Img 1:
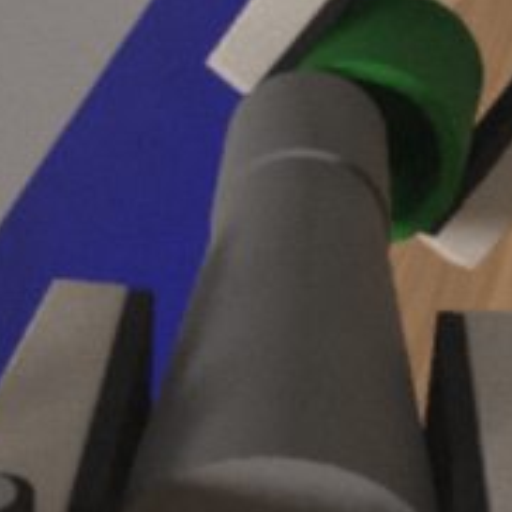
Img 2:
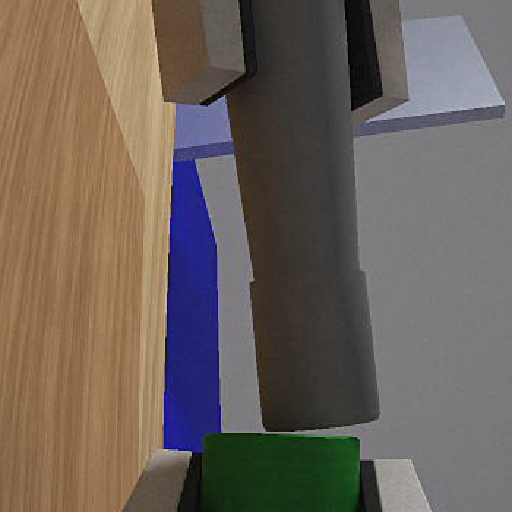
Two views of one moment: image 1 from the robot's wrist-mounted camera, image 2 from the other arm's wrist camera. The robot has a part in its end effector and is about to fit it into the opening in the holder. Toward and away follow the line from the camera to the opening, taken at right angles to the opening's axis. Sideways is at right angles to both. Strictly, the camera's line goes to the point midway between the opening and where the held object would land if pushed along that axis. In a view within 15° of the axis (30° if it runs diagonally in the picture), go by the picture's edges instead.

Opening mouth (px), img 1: x=360, y=157
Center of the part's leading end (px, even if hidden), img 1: x=307, y=141
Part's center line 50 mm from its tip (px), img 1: x=292, y=349
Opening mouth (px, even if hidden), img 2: x=281, y=437
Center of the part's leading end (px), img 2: x=322, y=424
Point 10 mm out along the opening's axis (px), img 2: x=283, y=377
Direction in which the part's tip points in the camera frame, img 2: [0.10, 0.98, -0.19]
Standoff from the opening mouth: 2.3 mm
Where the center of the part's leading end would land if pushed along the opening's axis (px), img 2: x=321, y=438
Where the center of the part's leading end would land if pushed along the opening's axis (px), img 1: x=310, y=133
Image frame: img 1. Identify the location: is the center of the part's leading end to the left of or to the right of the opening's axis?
Left
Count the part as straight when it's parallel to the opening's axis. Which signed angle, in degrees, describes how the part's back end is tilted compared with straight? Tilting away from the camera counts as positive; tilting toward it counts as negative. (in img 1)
-4.4°
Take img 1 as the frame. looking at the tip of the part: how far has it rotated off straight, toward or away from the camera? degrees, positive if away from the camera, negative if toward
+4.4°
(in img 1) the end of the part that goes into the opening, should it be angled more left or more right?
right
